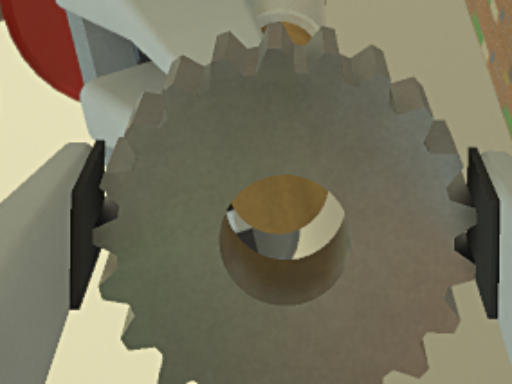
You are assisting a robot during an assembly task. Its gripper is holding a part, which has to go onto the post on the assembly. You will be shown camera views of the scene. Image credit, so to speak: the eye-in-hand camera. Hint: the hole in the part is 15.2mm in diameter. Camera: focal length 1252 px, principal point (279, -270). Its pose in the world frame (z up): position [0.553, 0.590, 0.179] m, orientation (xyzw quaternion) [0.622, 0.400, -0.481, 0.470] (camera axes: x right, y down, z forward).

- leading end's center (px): (285, 199)
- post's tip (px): (278, 183)
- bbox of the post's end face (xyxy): [227, 133, 328, 233]
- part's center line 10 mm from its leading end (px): (285, 232)
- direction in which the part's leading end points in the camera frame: [0.01, -0.02, 1.00]
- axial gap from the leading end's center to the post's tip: 8.8 mm
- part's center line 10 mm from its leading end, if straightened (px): (285, 232)
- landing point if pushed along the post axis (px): (285, 173)

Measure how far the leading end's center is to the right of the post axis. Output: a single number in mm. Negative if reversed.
1.0

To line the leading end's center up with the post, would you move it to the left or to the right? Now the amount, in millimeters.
1.0 mm left

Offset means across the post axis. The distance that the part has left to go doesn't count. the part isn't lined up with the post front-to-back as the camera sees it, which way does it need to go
back, away from the camera

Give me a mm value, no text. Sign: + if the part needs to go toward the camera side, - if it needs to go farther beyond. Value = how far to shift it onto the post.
-1.3

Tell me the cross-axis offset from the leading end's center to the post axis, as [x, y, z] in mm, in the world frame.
[1.0, -0.4, 1.3]

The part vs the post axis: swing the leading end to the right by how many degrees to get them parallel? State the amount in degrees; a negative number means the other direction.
0

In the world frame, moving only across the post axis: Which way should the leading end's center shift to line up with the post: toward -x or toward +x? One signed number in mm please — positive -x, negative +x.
-1.0

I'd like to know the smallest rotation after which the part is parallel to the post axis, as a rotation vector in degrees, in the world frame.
[0, 0, 0]
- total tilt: 0 deg
